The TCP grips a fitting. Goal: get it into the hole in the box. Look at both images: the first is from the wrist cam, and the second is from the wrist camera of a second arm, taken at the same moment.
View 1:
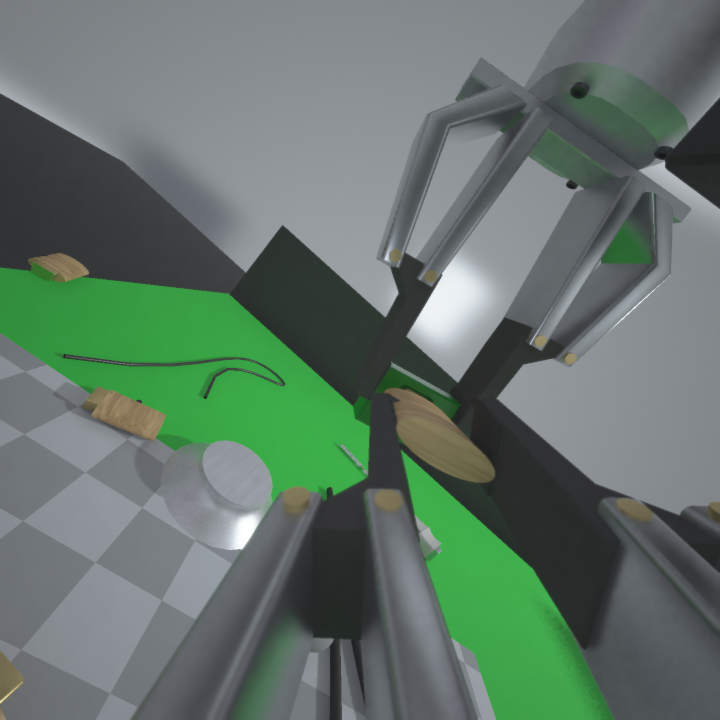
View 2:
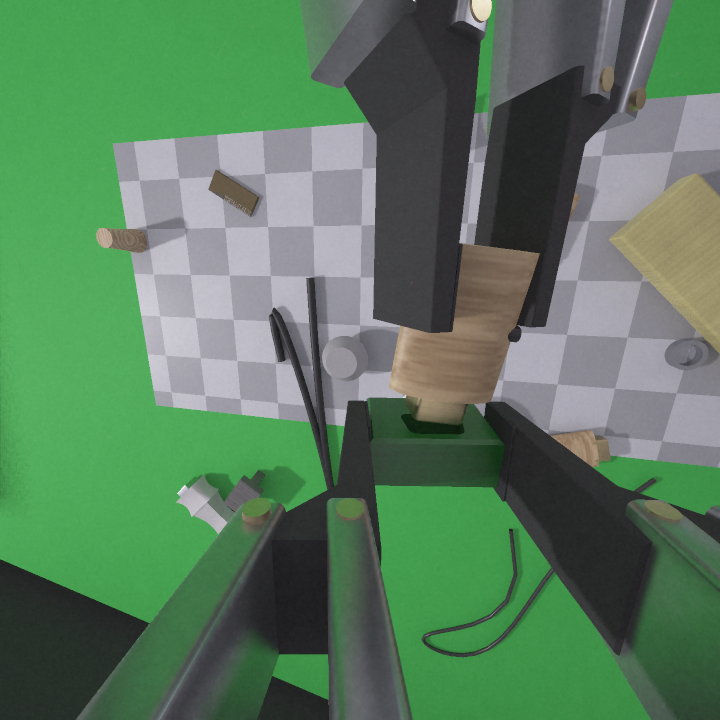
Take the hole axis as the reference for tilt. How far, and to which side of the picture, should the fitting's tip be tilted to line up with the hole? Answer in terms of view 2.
7° to the right
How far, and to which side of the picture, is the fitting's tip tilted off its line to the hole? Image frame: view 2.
7° to the left
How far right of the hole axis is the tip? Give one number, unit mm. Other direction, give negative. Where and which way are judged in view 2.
0
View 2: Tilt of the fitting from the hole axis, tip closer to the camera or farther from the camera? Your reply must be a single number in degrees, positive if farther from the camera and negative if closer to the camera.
1
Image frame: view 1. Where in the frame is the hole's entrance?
[412, 403]
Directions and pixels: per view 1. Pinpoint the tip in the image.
[414, 405]
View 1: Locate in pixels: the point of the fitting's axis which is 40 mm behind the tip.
[437, 438]
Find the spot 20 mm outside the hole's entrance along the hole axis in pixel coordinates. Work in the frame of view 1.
[424, 421]
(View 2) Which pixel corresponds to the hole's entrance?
[433, 423]
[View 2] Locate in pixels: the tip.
[434, 414]
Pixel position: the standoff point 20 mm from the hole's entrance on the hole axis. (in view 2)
[440, 363]
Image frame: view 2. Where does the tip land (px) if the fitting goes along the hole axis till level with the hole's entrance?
[433, 423]
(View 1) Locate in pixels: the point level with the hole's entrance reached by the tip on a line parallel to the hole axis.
[412, 403]
